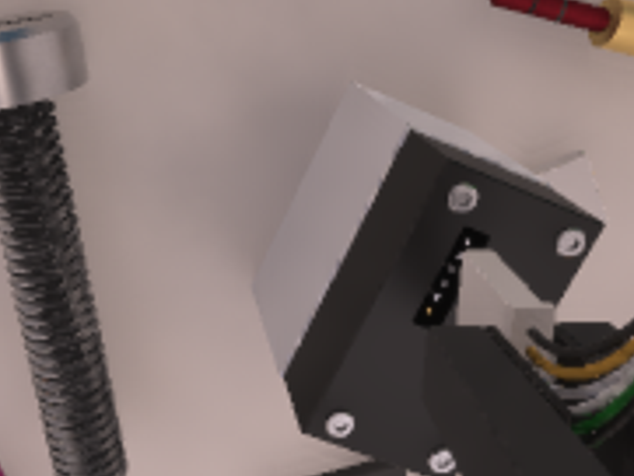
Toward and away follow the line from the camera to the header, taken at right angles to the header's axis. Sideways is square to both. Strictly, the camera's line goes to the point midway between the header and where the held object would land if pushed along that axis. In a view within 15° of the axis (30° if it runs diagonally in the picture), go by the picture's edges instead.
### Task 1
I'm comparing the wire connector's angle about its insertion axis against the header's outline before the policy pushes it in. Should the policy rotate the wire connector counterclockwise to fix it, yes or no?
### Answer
No.
